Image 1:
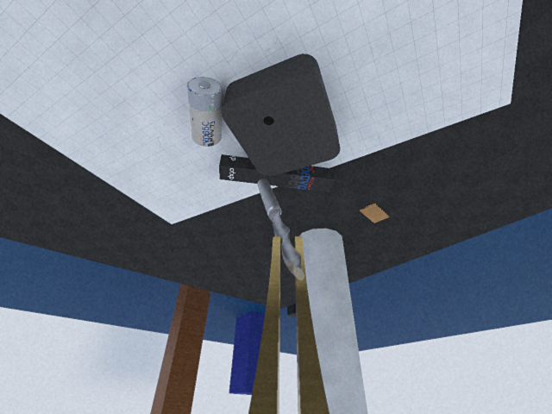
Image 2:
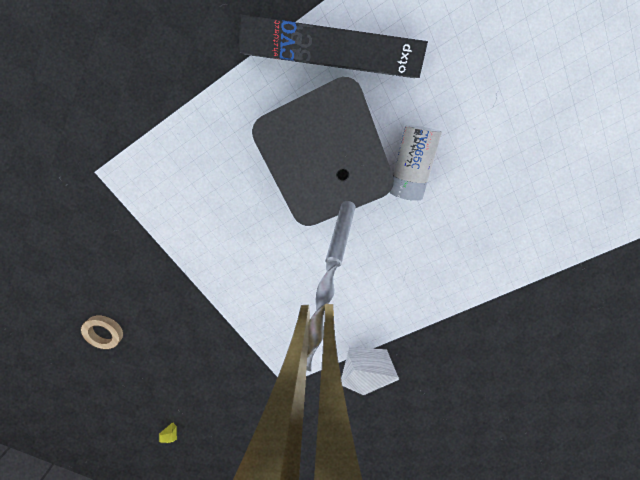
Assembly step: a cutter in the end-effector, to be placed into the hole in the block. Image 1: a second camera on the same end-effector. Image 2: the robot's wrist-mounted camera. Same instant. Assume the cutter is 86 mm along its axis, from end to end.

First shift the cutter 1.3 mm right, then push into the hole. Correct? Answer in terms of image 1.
Not yet. Swing the cutter's rear end 11 degrees left and 25 degrees away from the camera, pivoting on its leading end. Then make that move, and slide it straight in.
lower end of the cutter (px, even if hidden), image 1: (263, 183)
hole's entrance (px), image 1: (268, 121)
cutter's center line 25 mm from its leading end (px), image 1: (270, 201)
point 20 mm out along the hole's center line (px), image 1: (267, 138)
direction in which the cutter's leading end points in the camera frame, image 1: [-0.20, -0.47, 0.86]
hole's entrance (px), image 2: (342, 175)
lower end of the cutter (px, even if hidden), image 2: (348, 205)
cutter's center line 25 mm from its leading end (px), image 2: (339, 240)
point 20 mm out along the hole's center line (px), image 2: (343, 182)
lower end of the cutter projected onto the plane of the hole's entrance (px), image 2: (344, 174)
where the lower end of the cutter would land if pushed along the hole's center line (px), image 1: (267, 121)

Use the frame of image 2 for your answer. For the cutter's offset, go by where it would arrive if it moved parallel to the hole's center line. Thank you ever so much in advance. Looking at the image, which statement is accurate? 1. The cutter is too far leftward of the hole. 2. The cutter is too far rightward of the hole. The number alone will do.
2
